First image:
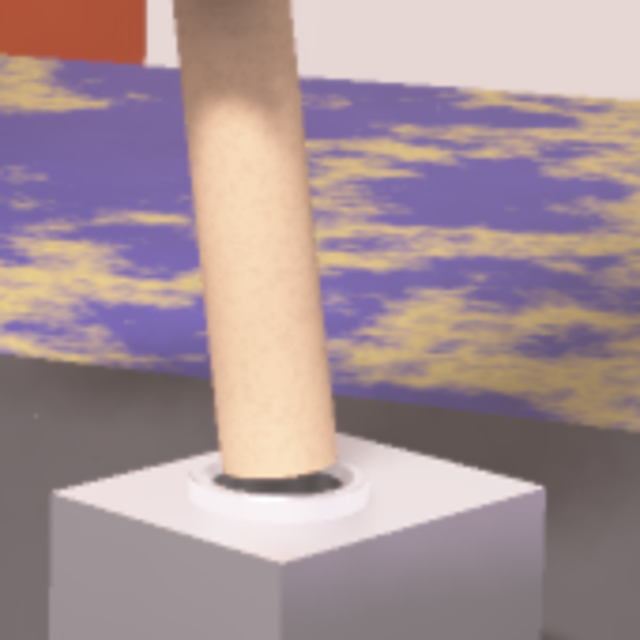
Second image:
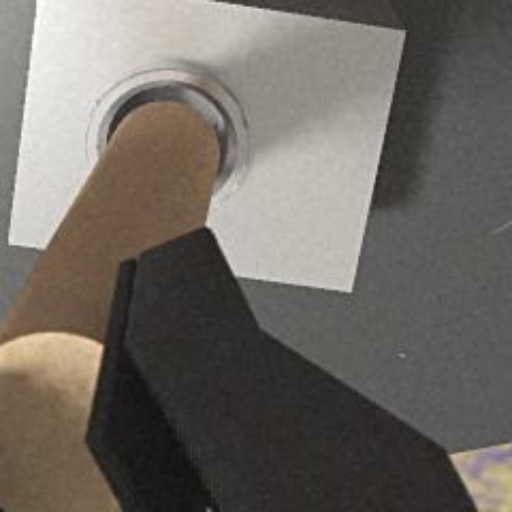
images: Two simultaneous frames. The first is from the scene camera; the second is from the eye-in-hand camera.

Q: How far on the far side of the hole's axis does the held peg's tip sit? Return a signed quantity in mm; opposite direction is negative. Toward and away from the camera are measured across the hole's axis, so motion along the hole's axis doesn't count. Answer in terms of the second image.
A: 0.6
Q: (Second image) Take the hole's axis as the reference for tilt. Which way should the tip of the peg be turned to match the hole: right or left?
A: Left
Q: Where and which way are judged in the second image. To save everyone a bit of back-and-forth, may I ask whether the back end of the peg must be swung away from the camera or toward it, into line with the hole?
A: Away
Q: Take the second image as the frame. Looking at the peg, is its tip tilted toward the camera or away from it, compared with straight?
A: away
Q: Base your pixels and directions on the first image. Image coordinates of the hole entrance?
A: [278, 474]
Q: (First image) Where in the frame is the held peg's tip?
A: [280, 462]
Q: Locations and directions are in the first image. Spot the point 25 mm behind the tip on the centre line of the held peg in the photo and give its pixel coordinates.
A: [267, 341]
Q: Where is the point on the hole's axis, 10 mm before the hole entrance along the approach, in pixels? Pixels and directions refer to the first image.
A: [279, 426]
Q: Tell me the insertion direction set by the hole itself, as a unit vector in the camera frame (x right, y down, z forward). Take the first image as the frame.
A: [-0.01, 0.99, 0.12]
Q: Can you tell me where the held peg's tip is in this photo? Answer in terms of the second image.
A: [165, 154]
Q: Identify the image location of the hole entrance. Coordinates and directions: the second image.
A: [167, 146]
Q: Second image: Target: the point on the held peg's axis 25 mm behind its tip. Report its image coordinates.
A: [150, 191]
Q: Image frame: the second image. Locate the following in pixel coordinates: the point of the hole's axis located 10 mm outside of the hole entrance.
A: [164, 165]
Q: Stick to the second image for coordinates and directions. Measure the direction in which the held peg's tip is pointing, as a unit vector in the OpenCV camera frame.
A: [0.04, -0.14, 0.99]
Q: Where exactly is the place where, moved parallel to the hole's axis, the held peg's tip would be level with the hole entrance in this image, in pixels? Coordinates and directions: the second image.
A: [165, 149]
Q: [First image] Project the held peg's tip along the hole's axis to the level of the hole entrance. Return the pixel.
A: [279, 475]
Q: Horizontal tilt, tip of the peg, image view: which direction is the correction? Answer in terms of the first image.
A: Left
